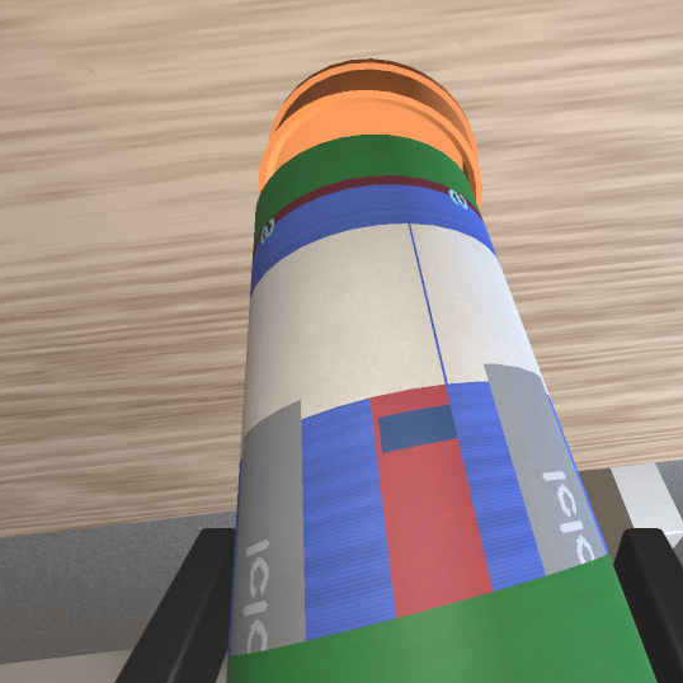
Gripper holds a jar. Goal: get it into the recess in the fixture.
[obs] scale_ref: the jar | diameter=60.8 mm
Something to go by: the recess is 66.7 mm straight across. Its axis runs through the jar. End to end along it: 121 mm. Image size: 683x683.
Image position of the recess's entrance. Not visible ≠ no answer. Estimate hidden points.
(373, 202)
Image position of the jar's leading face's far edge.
(361, 275)
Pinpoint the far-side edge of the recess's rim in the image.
(367, 275)
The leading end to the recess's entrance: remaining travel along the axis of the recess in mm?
21.8 mm
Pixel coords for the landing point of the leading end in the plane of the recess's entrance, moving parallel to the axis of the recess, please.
(372, 181)
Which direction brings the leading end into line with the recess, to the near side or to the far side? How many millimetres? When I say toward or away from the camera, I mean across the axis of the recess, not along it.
Far side, 7.9 mm
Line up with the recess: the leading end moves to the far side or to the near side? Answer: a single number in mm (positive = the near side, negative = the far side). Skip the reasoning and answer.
-7.9
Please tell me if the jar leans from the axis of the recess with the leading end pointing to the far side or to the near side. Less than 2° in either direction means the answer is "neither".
Near side
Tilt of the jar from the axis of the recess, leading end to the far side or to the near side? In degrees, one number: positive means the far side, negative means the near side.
-12.9
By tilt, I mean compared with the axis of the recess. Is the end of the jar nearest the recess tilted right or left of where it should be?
left
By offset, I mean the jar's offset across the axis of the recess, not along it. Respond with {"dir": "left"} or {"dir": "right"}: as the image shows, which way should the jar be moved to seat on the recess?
{"dir": "right"}
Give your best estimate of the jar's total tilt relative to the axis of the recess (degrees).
16.1°
